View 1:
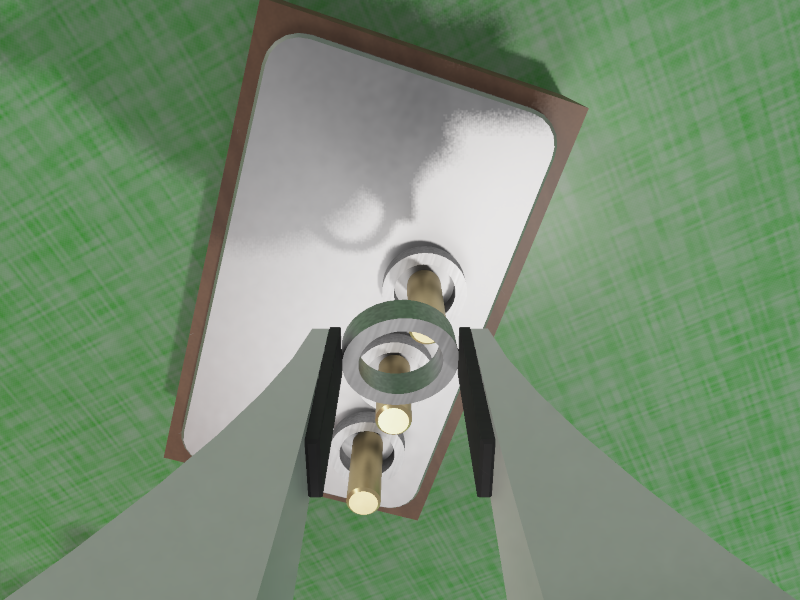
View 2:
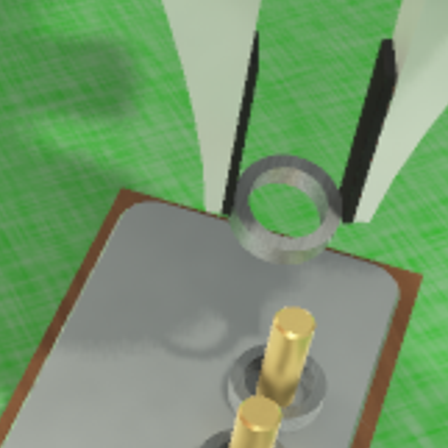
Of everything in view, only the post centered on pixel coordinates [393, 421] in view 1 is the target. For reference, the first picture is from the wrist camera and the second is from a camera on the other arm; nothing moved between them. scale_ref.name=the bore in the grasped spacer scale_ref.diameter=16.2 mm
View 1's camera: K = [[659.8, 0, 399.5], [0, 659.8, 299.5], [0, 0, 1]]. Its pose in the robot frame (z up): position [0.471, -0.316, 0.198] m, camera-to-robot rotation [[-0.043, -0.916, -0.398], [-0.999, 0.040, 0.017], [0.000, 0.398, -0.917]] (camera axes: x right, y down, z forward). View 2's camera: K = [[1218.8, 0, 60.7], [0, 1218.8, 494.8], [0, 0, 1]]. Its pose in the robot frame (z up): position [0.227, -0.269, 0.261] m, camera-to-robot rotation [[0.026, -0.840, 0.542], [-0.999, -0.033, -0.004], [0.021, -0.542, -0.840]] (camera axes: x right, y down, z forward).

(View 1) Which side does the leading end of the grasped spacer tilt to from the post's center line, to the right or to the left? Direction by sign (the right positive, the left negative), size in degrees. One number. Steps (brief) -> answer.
Leading end at x=398, y=343
10 mm back along its center line: x=402, y=379
If it were straight, that would be at x=398, y=368
The difference has a component of 4.7 px to the right
At about 5.46 px/mm, that's 4.7 / 5.46 = 0.9 mm
Its back end leans asin(0.9 / 10) = 5° that way, so its leading end points to the left
Final answer: -5
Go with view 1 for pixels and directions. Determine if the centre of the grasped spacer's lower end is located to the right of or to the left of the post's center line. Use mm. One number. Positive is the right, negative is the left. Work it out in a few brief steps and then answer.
Leading end at x=398, y=343, post at x=393, y=421
Gap along the axis ≈ 22.5 mm
Pushed straight on, it lands at x=398, y=298
Its miss has a component of 3.7 px to the right
Scale that way ≈ 4.21 px/mm
Offset = 3.7 / 4.21 = 0.9 mm
Final answer: 0.9
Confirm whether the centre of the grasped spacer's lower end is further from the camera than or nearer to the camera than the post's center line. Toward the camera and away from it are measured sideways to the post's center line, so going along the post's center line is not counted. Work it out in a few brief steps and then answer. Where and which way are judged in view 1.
View 1: leading end at x=398, y=343, post at x=393, y=421
View 2: leading end at x=281, y=217, post at x=260, y=411
Let g be the gap along the axis, d the offset away from view 1's camera, and s the offset to the right in view 1
s ≈ 0.9 mm
In view 1 it looks -15.0 mm out along the axis: 0.56 g + 0.83 d = -15.0
In view 2 it looks 39.5 mm out along the axis: 0.62 g - 0.77 d + 0.16 s = 39.5
Solving: g = 22.3 mm, d = -33.1 mm
Final answer: nearer
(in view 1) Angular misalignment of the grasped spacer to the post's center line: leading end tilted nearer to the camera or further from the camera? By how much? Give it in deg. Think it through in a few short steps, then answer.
If it were straight, the grasped spacer would be seen about 27° from end-on
It's seen about 42° from end-on
Its back end leans 42 - 27 = 15° further from the camera, so its leading end points nearer to the camera
Final answer: nearer, 15°
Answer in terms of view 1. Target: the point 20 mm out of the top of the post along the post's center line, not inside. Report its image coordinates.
x=392, y=472
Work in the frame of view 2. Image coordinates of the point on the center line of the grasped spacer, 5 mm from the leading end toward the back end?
x=287, y=204
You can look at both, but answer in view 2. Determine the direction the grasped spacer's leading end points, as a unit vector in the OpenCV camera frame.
[-0.09, 0.31, 0.95]
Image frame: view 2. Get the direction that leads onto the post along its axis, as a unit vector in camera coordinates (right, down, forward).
[-0.02, 0.54, 0.84]
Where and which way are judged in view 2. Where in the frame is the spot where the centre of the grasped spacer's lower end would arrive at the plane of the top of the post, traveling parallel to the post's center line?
x=263, y=292
